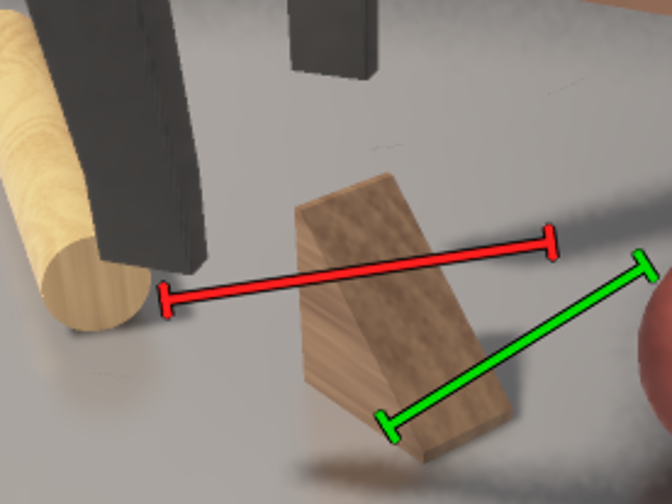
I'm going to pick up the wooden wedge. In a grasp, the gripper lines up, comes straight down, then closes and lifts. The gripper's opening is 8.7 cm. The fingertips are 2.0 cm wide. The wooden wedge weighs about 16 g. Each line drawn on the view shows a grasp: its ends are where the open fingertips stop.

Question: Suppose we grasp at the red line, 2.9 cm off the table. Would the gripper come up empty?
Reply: No.
